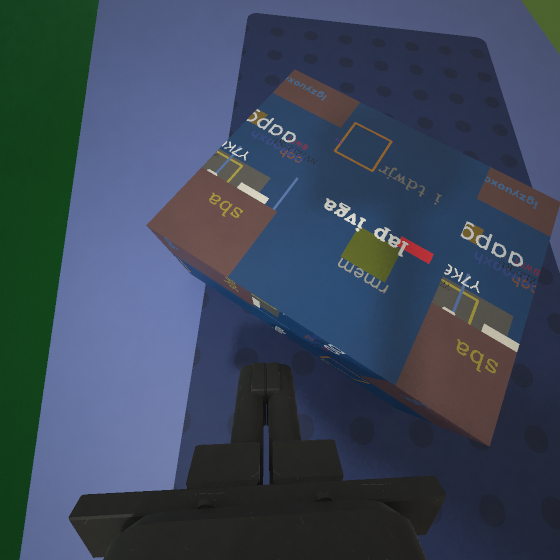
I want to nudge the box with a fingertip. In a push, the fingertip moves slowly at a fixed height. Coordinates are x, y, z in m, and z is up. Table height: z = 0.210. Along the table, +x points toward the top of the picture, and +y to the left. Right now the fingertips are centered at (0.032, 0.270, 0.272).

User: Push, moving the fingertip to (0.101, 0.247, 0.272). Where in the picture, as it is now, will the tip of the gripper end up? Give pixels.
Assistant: (304, 262)

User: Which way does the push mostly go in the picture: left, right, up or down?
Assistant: up

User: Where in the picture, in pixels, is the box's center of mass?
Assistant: (346, 243)

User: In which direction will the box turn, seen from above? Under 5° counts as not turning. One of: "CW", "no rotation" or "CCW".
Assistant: CW

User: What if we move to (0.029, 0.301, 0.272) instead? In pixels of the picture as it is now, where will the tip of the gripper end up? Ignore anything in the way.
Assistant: (207, 386)

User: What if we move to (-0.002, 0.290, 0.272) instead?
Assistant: (224, 455)

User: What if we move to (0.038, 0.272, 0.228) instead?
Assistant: (263, 365)
